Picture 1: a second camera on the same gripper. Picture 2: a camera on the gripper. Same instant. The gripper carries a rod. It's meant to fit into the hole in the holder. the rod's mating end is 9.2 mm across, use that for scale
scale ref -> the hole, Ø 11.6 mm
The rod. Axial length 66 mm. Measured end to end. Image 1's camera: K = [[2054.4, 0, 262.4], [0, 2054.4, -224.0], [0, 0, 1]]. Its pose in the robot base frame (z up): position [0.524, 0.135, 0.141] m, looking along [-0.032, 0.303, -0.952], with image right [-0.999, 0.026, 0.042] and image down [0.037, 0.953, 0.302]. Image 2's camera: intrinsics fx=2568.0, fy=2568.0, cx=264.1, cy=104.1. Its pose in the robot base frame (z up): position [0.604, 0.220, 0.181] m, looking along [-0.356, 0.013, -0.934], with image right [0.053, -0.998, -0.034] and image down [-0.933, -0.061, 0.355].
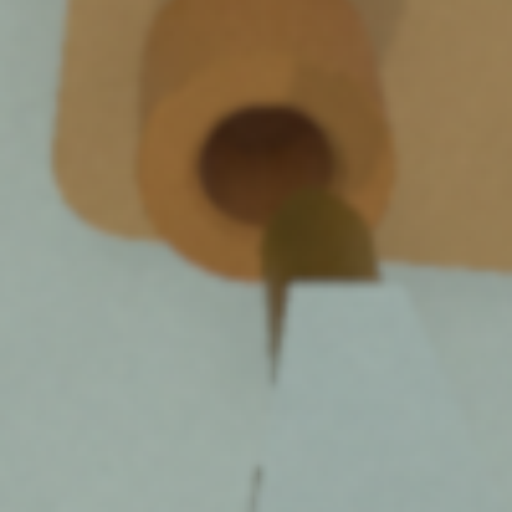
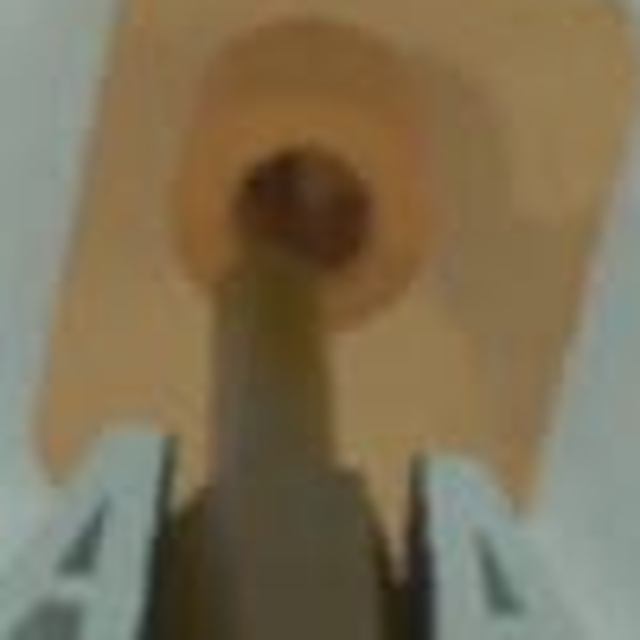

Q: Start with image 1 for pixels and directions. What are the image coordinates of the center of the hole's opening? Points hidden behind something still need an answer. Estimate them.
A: [266, 172]
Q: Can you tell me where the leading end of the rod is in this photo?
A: [311, 216]
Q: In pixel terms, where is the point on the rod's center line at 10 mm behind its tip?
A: [320, 274]
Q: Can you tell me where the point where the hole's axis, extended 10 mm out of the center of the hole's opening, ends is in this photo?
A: [272, 233]
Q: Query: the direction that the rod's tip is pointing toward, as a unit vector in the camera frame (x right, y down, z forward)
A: [-0.05, -0.25, 0.97]
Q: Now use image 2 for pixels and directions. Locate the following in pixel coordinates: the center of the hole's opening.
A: [301, 220]
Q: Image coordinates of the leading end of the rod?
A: [267, 273]
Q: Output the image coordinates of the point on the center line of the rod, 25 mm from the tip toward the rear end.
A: [273, 419]
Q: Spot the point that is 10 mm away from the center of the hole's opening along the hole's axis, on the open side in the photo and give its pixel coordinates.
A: [298, 270]
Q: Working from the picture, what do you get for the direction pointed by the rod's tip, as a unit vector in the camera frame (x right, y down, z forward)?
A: [-0.02, -0.36, 0.93]
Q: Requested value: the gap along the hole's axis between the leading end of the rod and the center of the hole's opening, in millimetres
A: 3.1
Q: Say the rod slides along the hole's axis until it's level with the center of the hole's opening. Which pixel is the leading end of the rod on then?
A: [268, 257]
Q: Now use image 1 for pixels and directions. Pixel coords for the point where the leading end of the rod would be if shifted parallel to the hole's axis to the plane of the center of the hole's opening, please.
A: [309, 197]
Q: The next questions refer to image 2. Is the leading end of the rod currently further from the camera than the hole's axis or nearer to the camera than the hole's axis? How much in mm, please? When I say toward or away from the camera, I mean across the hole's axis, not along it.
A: 3.5 mm further
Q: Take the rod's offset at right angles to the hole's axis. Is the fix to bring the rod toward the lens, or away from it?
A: Toward the lens, 3.5 mm.
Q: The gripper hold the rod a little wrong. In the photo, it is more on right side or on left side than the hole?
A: Left side
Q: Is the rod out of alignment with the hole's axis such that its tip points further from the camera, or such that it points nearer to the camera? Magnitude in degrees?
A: 0 degrees
